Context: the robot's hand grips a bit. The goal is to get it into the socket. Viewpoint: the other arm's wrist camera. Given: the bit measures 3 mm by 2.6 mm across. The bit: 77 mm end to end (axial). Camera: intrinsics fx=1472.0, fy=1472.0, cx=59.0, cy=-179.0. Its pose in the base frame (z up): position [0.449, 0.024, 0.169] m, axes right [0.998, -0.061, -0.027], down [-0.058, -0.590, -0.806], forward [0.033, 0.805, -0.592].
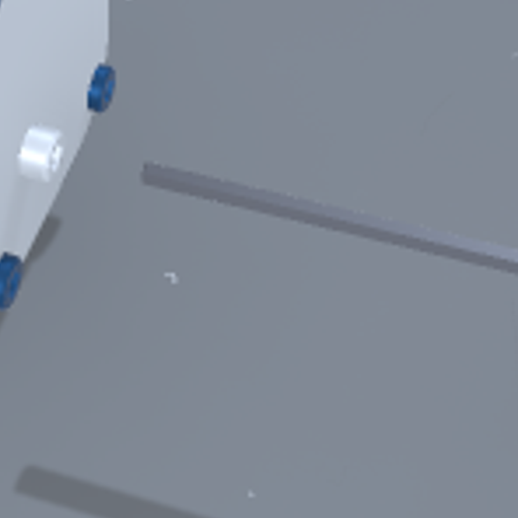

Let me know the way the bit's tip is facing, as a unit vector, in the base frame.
[-0.93, 0.37, 0.00]
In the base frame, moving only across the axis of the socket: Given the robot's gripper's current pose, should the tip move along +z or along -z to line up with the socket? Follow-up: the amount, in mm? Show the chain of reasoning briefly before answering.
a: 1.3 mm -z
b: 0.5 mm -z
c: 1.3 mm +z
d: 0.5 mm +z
Move down in the image ≈ 1.1 mm, along [-0.33, -0.71, -0.62]
Move farther from the camera ≈ 0.8 mm, along [0.26, 0.57, -0.78]
z: 1.1 × -0.62 + 0.8 × -0.78 = -1.3 mm
Final answer: a
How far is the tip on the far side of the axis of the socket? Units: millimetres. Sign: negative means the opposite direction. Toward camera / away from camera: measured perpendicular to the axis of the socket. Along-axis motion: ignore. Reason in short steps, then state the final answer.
Tip at (143, 172), socket at (56, 157)
Gap along the axis ≈ 11.1 mm
Pushed straight in, it lands at (57, 147)
Its miss has a component of 1.7 px closer to the camera
Scale that way ≈ 2.15 px/mm
Offset = 1.7 / 2.15 = 0.8 mm
Final answer: -0.8
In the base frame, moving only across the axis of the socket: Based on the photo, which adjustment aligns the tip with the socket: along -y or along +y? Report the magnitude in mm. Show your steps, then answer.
Move down in the image ≈ 1.1 mm, along [-0.33, -0.71, -0.62]
Move farther from the camera ≈ 0.8 mm, along [0.26, 0.57, -0.78]
y: 1.1 × -0.71 + 0.8 × 0.57 = -0.3 mm
Final answer: -y, 0.3 mm
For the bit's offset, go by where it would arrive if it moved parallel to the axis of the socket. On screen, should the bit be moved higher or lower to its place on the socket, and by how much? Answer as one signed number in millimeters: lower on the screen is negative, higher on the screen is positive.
-1.1 mm
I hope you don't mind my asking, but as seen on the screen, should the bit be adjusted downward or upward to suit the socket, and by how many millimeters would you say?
Downward, 1.1 mm
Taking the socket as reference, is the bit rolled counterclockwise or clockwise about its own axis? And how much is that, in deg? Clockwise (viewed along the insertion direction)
Hard to tell from this view: probably between 3° clockwise and 60° counterclockwise. A closer look or another angle would help.
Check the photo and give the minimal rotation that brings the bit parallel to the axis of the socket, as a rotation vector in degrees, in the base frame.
[0, 0, -3]
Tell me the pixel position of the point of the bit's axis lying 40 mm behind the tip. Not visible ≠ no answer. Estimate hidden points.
(488, 255)
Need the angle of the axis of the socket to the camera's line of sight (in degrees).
75°
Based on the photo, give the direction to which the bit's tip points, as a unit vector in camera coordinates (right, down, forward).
[-0.95, -0.17, 0.27]
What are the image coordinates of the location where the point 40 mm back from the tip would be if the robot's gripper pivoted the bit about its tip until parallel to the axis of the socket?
(486, 270)
